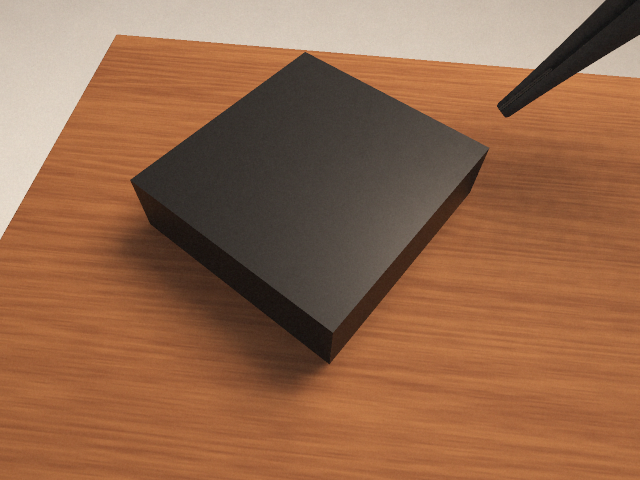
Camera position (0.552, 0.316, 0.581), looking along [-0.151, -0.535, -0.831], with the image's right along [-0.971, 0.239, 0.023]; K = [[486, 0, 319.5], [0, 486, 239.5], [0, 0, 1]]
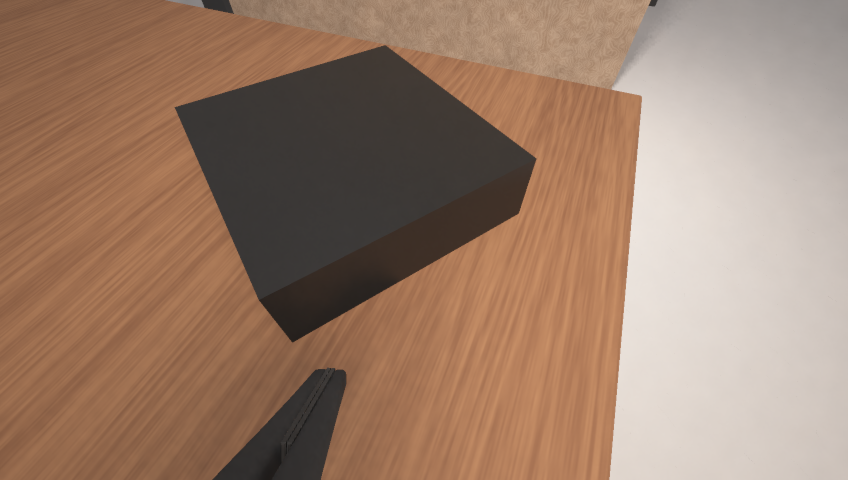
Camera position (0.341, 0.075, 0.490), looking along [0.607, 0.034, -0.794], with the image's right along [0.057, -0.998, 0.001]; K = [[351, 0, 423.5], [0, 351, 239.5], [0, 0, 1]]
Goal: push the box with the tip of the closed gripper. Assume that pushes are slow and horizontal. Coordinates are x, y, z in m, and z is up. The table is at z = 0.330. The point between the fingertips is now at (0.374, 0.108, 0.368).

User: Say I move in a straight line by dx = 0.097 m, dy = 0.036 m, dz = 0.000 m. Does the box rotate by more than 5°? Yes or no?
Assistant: Yes

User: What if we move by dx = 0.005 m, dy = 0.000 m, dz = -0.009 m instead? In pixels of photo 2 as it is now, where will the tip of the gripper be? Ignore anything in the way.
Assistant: (339, 369)

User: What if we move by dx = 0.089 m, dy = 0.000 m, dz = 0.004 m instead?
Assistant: (369, 183)
